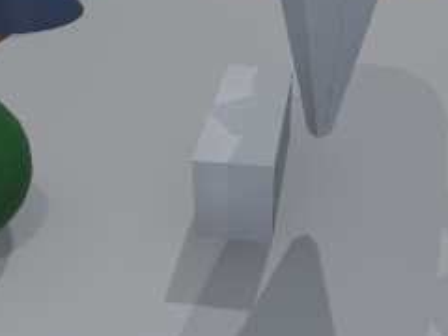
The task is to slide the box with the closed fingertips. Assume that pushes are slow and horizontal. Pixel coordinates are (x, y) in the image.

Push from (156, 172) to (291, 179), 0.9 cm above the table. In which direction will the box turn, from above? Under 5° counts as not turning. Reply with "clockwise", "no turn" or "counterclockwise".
counterclockwise
